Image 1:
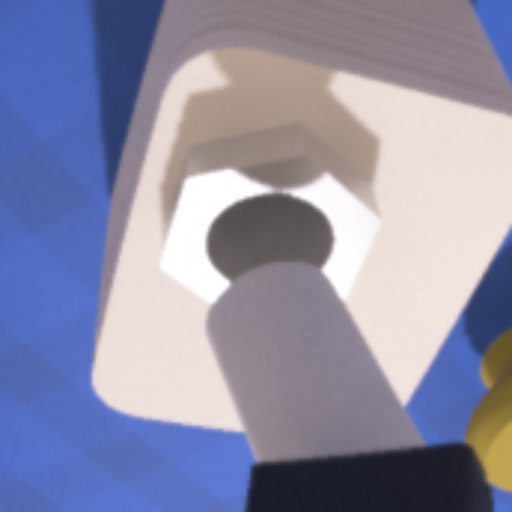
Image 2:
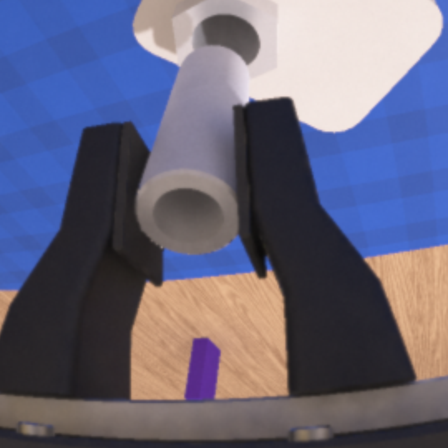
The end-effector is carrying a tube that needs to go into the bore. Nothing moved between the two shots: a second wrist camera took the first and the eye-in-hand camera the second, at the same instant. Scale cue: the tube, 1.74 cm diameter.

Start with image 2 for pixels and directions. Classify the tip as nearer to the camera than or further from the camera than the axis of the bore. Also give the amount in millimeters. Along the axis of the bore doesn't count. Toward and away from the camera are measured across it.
further, 0.6 mm
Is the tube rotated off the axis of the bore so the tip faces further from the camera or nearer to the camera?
further
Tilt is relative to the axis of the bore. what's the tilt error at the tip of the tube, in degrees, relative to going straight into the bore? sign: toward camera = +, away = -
-15°
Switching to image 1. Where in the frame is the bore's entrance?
[269, 244]
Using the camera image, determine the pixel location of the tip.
[272, 314]
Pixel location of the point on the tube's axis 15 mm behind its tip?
[314, 403]
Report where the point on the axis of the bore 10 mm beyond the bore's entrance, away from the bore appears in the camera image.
[274, 295]
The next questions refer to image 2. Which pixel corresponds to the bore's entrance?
[225, 43]
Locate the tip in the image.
[213, 78]
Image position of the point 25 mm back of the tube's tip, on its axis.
[204, 129]
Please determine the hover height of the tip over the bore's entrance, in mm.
14.9 mm
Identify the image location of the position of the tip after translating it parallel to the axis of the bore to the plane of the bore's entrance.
[219, 44]
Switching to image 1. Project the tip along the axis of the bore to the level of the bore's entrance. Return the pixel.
[265, 236]
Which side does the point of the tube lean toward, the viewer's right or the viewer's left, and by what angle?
The viewer's left, 14°
